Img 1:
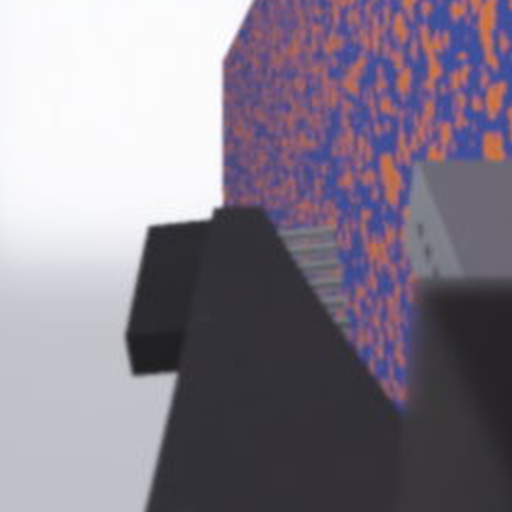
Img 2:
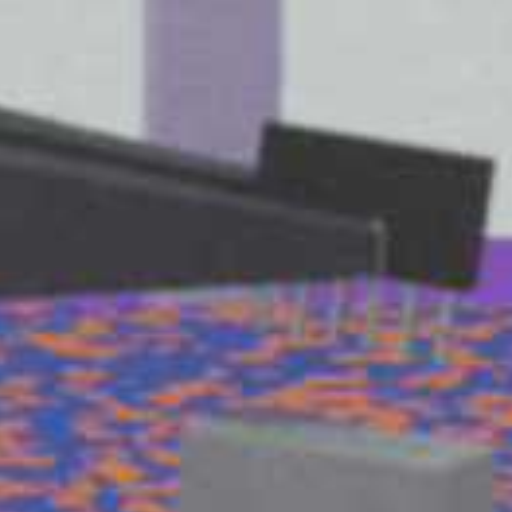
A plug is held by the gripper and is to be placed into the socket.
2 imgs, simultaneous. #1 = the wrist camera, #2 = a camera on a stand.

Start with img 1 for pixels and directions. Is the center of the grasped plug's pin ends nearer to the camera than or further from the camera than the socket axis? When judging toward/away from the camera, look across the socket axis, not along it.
Further

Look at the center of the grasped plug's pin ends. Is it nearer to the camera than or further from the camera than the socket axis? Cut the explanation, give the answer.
Further

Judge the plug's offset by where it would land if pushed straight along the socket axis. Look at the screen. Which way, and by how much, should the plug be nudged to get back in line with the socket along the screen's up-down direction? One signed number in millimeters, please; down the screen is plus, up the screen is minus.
+2.0 mm

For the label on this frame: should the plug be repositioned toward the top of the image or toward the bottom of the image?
Bottom

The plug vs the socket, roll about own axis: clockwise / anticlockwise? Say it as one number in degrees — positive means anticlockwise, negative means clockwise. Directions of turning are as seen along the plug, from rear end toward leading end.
10

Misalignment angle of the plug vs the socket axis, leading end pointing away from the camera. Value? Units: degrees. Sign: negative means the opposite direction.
-9

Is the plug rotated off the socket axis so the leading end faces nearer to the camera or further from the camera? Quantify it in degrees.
Nearer, 9°
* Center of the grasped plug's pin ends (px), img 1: [341, 273]
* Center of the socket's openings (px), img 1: [440, 288]
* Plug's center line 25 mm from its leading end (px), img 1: [163, 291]
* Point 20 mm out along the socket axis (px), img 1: [294, 288]
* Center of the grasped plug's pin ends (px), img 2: [349, 345]
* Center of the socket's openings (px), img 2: [337, 436]
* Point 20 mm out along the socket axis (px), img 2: [339, 294]
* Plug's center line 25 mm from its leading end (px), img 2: [376, 164]
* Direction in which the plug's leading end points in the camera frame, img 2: [-0.16, 0.98, 0.12]
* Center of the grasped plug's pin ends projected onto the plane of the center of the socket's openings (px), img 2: [348, 439]
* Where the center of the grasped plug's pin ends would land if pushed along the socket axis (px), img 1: [437, 273]
